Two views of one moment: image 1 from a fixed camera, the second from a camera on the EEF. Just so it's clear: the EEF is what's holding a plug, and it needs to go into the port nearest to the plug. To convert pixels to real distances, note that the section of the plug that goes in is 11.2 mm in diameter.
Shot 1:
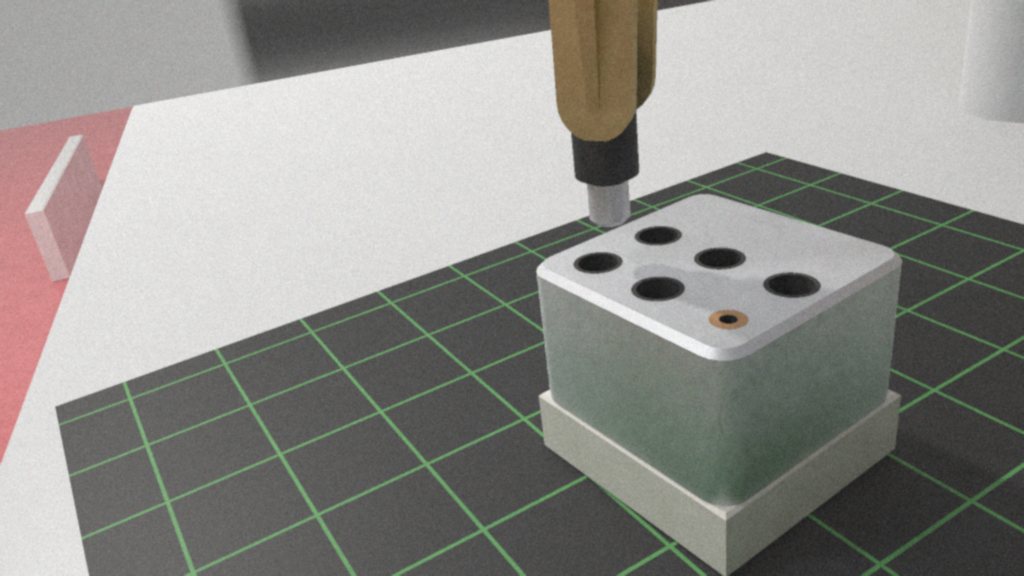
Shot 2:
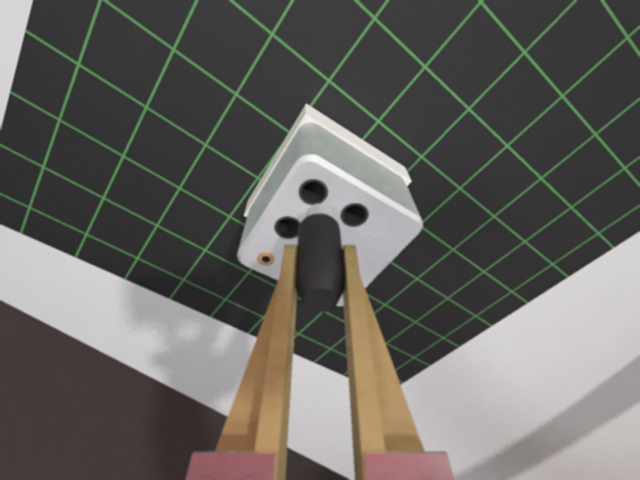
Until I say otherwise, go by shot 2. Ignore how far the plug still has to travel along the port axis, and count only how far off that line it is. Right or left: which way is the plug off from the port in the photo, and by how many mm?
Right, 2.3 mm
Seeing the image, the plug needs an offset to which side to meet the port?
The left
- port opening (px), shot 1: (597, 262)
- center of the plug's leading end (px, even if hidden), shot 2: (318, 212)
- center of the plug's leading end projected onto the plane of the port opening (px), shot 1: (612, 259)
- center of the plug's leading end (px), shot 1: (610, 221)
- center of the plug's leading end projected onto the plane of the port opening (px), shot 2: (318, 199)
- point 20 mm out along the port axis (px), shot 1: (592, 196)
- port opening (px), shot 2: (313, 192)
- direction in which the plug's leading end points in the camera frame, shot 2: [-0.02, -0.60, 0.80]
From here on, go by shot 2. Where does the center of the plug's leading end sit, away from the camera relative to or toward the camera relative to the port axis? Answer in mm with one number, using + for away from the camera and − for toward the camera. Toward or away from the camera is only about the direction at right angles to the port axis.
+3.7
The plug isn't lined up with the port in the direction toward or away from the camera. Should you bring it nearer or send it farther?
Nearer
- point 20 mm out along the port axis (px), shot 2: (313, 215)
